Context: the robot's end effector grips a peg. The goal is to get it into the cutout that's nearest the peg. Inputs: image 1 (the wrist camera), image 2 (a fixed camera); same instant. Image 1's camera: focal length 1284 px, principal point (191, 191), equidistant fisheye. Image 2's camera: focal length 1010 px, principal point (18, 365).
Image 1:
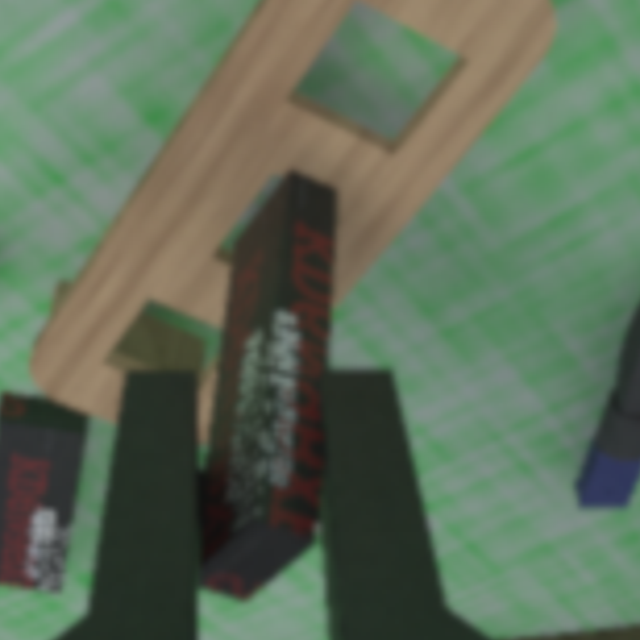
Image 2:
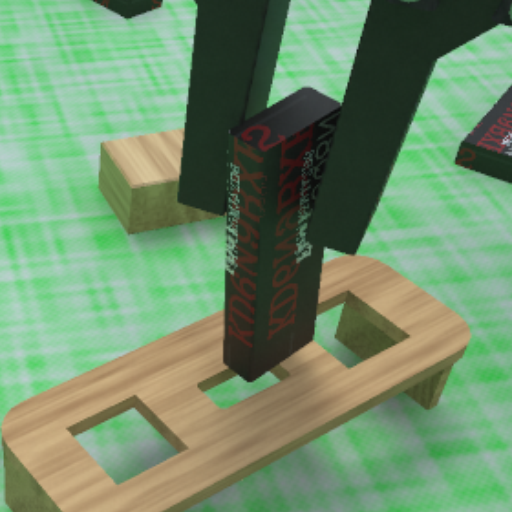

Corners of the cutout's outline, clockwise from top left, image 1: (273, 171), (324, 195), (258, 279), (209, 257)
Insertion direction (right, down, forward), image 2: [0.00, 0.72, 0.70]
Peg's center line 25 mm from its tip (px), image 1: (271, 359)

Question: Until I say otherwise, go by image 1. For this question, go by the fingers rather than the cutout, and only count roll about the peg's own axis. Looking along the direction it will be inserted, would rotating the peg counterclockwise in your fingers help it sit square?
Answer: Yes

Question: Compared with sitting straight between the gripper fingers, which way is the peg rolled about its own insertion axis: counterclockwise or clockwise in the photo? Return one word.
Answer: clockwise

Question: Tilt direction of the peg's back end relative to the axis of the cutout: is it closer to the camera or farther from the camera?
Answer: Farther

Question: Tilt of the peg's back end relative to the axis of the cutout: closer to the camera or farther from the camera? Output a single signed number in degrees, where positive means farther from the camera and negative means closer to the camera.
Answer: 6
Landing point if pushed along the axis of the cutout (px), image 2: (264, 367)
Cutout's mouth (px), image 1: (266, 227)
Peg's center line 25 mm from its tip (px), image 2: (275, 256)
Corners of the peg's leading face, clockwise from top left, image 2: (221, 361), (286, 317), (315, 338), (249, 384)
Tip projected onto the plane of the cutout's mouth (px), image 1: (284, 197)

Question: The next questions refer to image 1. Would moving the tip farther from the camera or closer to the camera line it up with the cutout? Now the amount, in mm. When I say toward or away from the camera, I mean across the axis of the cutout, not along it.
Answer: 5 mm farther
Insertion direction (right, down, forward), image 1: [0.04, -0.61, 0.79]
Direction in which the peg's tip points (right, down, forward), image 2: [0.13, 0.67, 0.73]

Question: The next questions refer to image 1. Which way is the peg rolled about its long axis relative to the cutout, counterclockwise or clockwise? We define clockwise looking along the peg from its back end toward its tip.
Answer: Counterclockwise

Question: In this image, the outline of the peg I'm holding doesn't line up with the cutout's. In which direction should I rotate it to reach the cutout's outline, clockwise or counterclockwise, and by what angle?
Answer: Clockwise, 3°.
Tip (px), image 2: (268, 350)
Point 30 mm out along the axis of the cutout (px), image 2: (269, 261)
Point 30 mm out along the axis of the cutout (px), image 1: (267, 376)
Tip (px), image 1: (285, 218)
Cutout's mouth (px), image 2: (243, 379)
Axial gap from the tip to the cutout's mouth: 5 mm

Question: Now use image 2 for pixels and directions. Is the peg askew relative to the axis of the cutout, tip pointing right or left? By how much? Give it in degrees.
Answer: 6° right

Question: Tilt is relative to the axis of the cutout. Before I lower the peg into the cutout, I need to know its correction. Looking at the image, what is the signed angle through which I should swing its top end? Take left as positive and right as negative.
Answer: -6°
